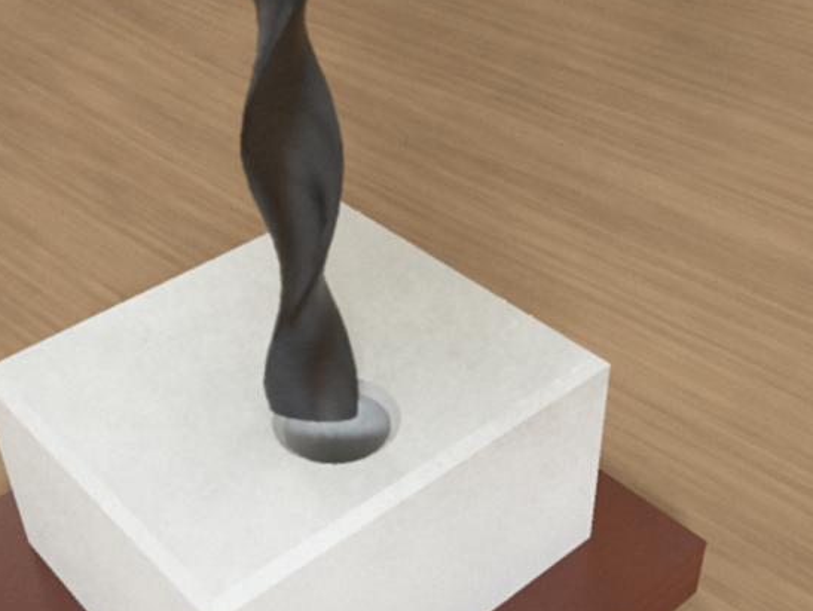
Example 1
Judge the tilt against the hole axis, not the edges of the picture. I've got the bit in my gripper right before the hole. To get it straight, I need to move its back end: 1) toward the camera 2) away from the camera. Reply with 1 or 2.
1

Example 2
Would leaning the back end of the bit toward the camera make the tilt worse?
No

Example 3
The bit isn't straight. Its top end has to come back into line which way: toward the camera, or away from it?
toward

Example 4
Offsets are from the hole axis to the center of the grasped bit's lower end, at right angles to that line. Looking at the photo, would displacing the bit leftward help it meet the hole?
No
